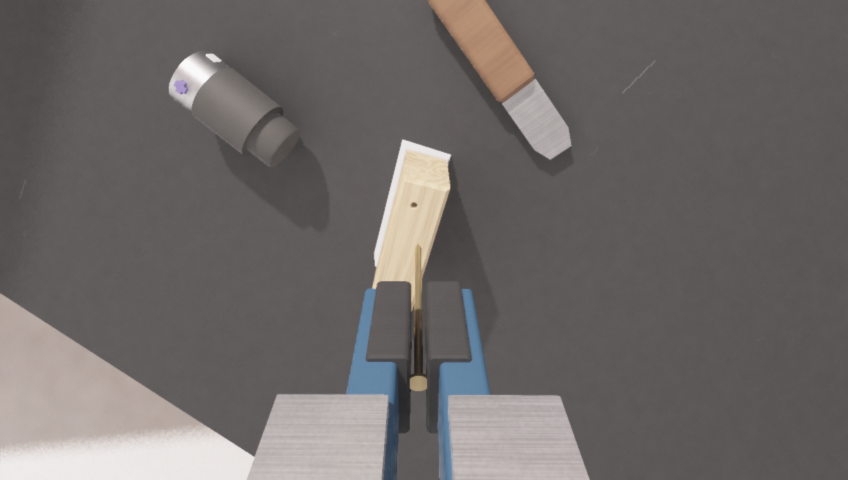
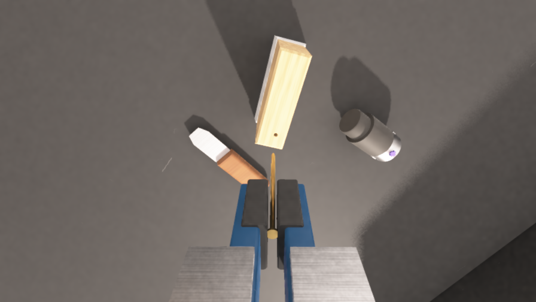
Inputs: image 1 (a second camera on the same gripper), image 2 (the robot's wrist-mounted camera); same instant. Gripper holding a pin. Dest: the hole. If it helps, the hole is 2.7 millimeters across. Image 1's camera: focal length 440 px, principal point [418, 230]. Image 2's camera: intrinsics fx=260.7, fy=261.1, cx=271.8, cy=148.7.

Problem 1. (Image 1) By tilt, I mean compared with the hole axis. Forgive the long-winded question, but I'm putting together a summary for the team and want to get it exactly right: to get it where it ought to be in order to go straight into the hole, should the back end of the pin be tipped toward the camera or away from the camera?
Toward

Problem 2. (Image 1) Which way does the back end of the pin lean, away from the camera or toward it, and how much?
Away from the camera, 2 degrees.

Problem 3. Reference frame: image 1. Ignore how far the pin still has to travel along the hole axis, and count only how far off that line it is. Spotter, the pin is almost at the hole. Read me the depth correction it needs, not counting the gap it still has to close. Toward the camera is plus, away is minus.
+2 mm

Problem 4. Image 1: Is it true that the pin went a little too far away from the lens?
Yes

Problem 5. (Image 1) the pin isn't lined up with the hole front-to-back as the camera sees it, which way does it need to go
forward, toward the camera

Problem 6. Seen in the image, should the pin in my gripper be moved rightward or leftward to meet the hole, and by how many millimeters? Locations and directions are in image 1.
Leftward, 2 mm

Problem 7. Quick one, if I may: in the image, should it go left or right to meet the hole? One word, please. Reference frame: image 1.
left
